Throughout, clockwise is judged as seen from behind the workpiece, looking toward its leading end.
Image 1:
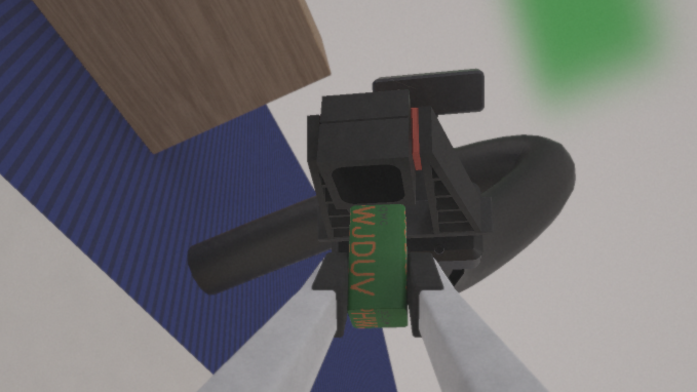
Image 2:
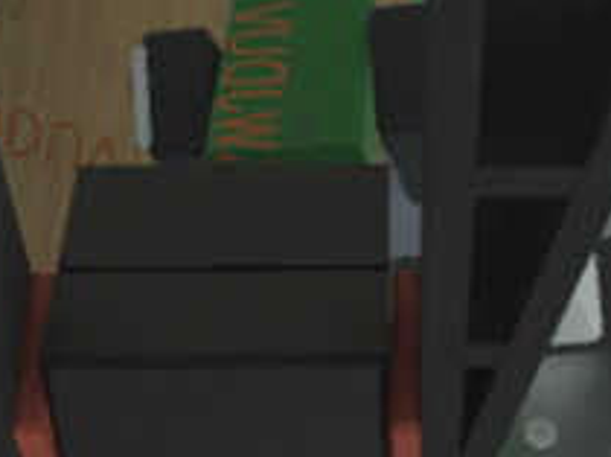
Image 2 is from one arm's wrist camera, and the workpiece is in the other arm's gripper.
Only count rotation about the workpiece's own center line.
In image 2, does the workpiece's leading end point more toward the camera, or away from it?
Toward
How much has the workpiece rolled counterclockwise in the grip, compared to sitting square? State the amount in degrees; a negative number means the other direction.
4
